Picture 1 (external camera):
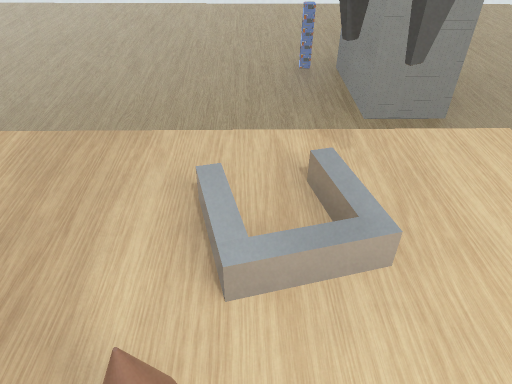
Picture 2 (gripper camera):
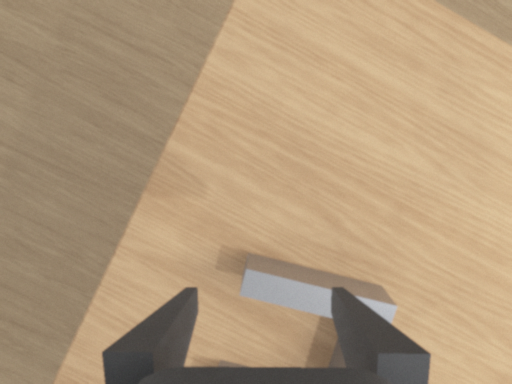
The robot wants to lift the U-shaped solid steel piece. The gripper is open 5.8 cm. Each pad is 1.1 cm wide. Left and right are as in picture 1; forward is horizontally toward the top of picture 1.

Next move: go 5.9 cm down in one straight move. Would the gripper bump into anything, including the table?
No
